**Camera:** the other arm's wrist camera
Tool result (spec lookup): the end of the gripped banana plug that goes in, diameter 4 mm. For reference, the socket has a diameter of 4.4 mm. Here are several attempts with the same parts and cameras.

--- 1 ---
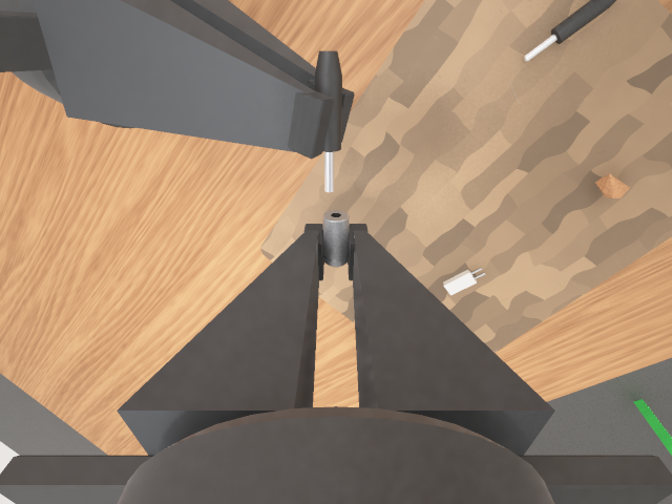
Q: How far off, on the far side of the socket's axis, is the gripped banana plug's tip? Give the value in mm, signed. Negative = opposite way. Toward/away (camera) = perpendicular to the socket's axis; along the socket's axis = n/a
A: 5

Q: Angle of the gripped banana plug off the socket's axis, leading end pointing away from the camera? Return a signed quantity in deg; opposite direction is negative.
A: 0
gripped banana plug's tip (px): (329,191)

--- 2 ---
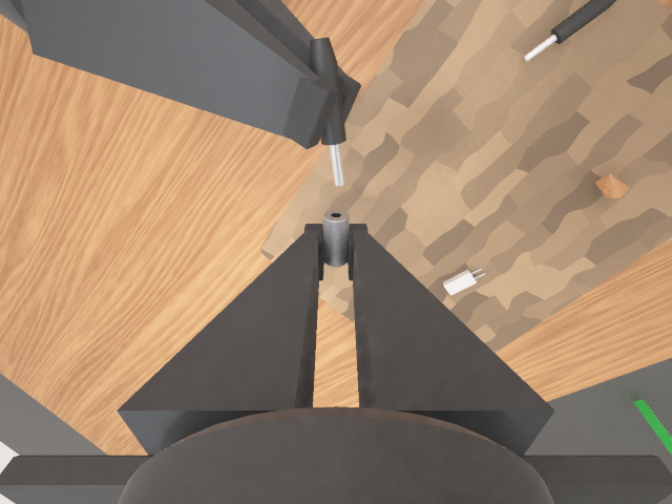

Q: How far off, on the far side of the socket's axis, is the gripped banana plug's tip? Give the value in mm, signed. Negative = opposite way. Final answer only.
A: 3

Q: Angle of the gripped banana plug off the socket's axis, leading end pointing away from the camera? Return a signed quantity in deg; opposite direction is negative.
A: 3
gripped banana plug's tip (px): (340,184)

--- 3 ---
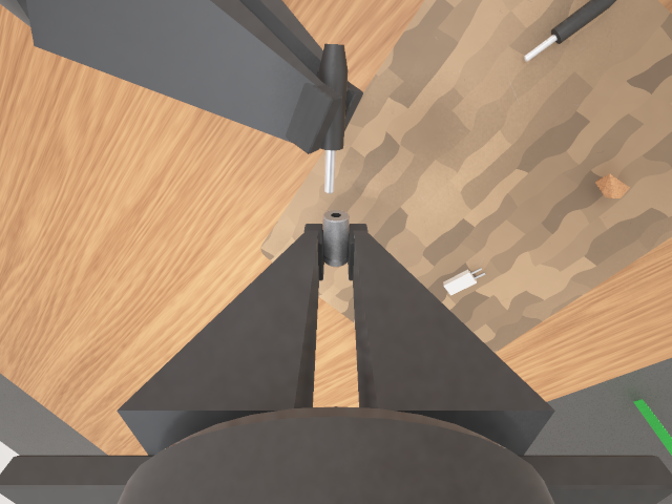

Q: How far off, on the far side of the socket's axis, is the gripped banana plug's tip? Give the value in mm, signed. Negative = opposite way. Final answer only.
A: 0

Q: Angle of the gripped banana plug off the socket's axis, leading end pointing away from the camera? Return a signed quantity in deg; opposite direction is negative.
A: -1
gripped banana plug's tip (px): (329,192)

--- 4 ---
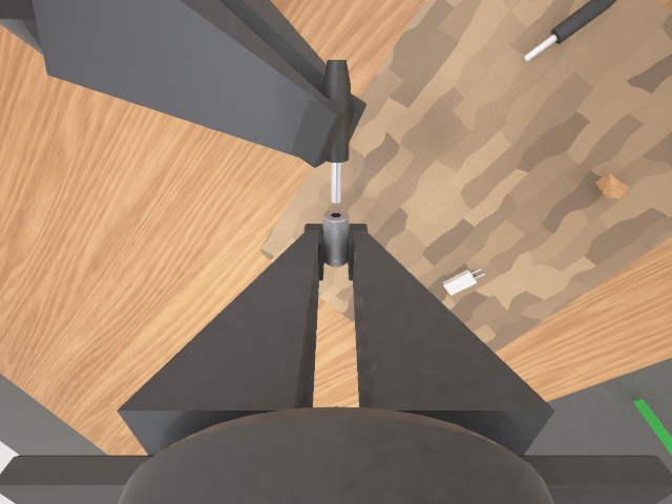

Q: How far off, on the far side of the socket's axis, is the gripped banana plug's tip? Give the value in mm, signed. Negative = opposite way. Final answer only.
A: 0

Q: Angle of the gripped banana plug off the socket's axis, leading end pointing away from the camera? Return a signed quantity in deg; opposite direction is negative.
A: 0
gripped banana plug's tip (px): (336,202)

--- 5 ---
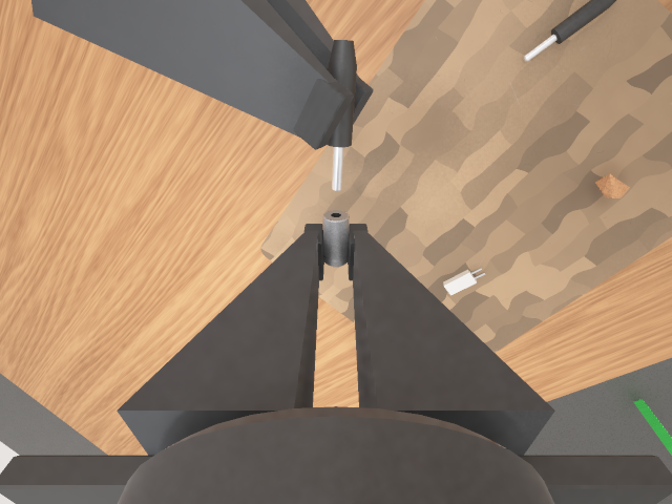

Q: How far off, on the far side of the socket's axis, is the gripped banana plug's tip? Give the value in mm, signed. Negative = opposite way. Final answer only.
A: 0

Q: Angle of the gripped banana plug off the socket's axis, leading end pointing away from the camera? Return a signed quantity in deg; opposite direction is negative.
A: -2
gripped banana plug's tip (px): (336,190)

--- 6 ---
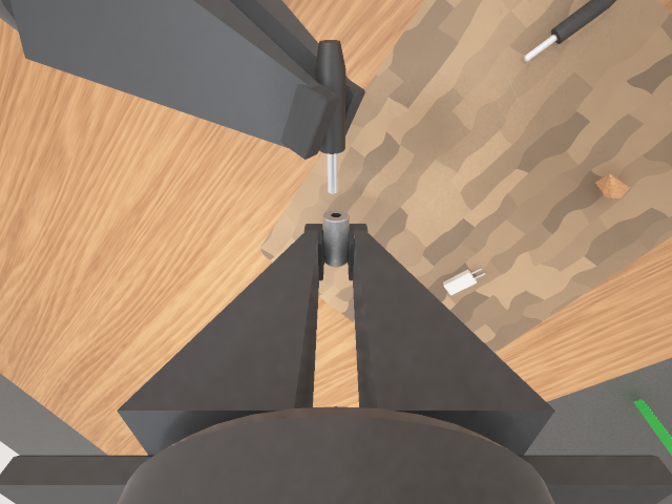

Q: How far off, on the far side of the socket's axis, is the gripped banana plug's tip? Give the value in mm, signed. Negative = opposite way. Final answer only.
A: -2

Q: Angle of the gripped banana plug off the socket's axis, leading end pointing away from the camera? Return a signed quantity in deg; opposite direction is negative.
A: 8
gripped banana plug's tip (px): (332,192)

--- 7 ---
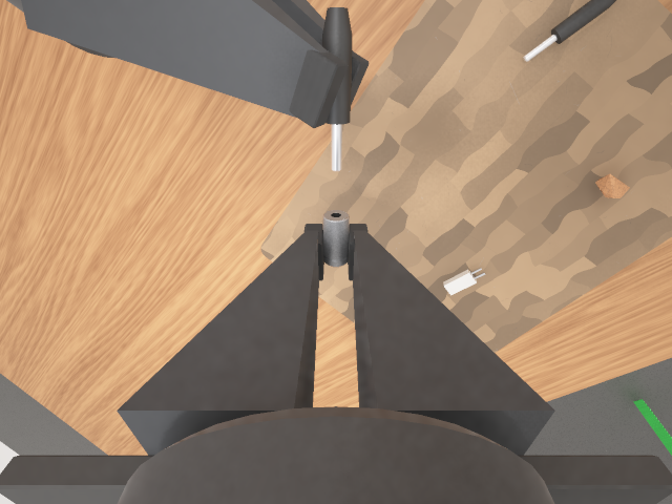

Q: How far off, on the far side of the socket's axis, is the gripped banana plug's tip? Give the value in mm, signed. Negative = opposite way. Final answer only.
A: 0

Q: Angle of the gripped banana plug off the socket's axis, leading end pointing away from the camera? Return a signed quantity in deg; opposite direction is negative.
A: 0
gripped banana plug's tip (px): (336,170)
